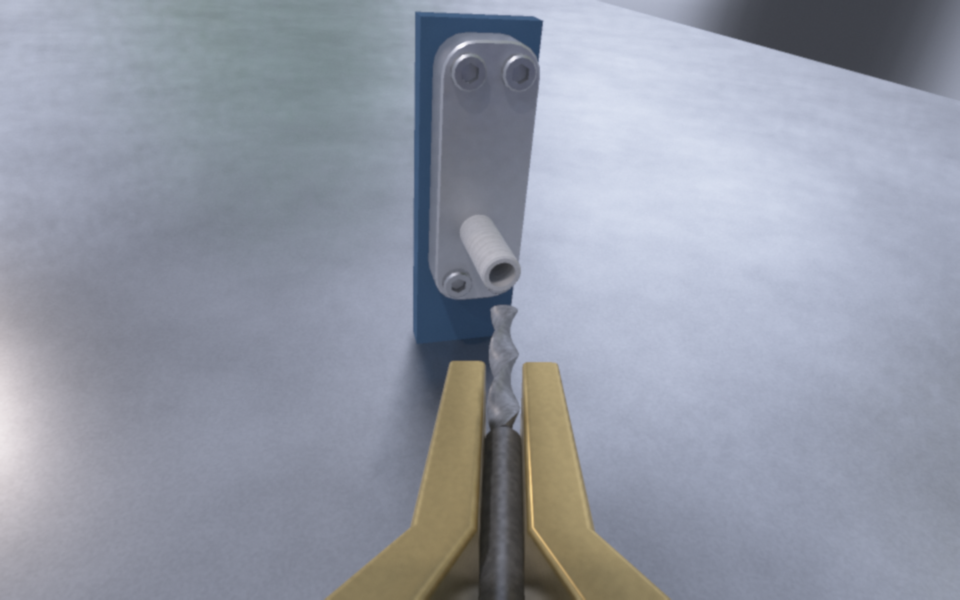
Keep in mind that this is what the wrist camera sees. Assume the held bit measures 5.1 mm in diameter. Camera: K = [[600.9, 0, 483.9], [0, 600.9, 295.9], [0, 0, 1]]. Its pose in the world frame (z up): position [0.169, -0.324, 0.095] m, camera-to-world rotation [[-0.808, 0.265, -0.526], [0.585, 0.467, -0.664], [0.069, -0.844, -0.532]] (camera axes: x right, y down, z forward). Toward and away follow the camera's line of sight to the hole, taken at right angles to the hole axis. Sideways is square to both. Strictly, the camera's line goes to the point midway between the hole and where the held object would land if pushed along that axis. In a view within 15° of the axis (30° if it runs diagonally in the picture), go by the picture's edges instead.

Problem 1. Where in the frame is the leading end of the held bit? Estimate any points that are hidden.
[504, 310]

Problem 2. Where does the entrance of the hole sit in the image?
[502, 274]

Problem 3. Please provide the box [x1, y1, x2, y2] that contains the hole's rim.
[488, 262, 515, 286]

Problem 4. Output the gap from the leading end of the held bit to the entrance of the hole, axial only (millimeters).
9

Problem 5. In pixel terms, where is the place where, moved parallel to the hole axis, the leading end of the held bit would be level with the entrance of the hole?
[491, 285]

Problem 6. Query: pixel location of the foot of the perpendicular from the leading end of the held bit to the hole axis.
[515, 298]

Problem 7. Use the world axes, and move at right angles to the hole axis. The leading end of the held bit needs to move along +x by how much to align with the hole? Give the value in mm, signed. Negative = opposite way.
-2

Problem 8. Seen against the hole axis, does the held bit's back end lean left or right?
left

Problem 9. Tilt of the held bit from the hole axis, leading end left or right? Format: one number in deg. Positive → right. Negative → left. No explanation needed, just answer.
16

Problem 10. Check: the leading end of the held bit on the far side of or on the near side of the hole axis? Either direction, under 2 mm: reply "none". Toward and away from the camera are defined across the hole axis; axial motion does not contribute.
none

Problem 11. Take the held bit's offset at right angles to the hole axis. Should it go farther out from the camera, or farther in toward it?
Farther in toward the camera, 1 mm.

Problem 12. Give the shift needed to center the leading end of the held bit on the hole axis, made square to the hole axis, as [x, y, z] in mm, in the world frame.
[-1.9, 0.7, 2.3]

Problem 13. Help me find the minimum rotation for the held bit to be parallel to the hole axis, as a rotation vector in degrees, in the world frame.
[1, -1, 17]

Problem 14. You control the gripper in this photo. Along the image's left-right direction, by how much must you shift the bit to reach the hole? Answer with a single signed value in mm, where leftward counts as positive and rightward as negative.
-3 mm
